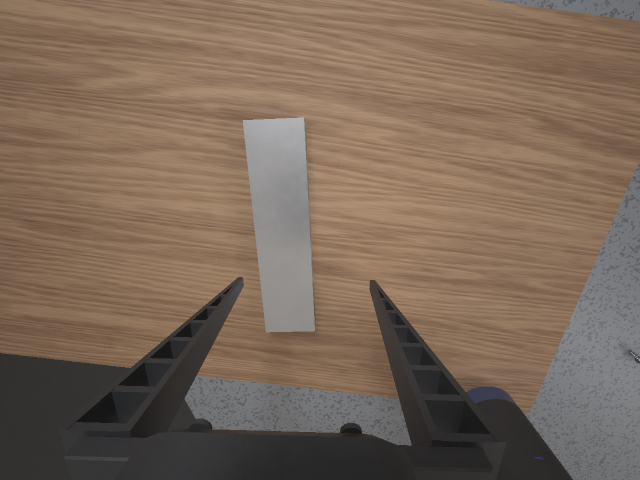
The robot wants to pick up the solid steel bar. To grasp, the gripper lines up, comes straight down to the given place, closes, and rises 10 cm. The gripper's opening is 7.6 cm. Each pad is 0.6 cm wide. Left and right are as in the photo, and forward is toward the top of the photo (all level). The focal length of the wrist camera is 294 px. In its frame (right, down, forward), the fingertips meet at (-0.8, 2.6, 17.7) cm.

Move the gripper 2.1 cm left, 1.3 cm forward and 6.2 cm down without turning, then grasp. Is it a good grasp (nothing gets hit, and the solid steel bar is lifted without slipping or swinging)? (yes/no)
yes

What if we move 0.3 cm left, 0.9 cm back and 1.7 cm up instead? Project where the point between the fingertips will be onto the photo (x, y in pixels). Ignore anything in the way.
(299, 311)

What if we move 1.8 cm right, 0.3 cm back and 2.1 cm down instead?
(335, 274)

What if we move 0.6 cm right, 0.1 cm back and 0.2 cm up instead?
(315, 285)

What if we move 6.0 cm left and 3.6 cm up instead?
(179, 314)
